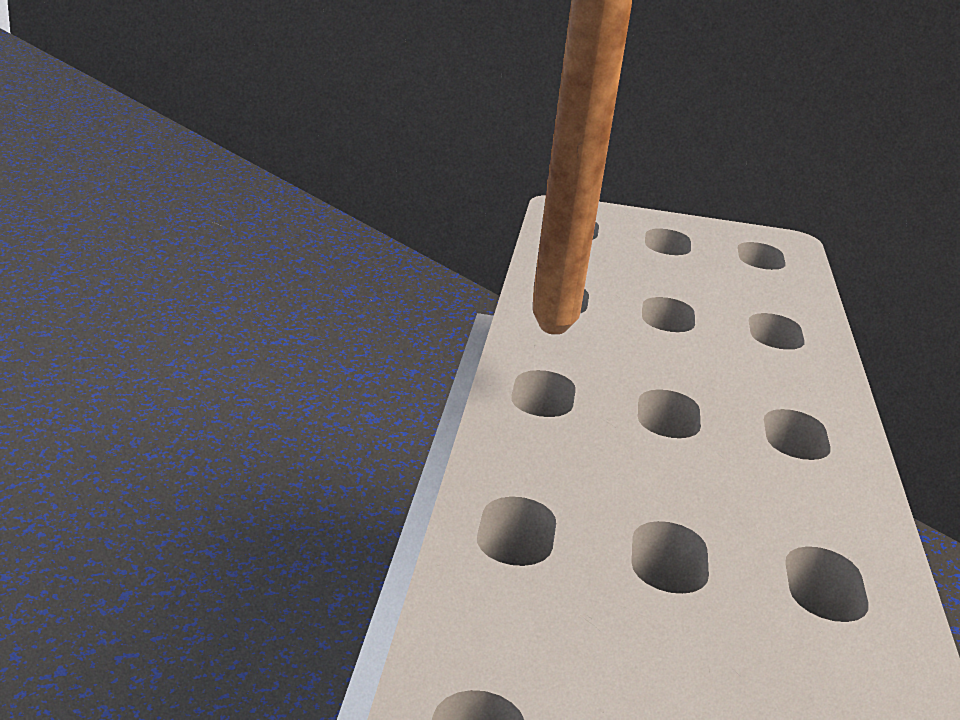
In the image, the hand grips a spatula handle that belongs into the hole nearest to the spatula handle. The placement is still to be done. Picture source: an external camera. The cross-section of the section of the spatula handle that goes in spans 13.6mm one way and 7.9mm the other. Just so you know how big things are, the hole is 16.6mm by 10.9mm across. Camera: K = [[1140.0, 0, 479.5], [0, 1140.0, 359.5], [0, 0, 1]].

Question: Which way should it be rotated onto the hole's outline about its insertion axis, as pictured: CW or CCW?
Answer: CW

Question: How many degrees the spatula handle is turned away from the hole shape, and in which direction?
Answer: 5° counterclockwise

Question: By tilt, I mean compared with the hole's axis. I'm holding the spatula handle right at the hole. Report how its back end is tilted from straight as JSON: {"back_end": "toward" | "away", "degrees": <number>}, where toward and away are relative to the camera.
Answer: {"back_end": "toward", "degrees": 11}

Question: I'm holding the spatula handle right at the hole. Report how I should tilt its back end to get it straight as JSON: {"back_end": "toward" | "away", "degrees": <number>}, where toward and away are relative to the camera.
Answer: {"back_end": "away", "degrees": 11}

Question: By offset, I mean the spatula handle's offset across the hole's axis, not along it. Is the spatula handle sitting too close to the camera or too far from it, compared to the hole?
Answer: Too close

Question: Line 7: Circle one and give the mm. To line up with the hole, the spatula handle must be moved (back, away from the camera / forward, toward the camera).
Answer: Back, away from the camera, 3 mm

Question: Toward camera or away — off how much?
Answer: 3 mm toward the camera.
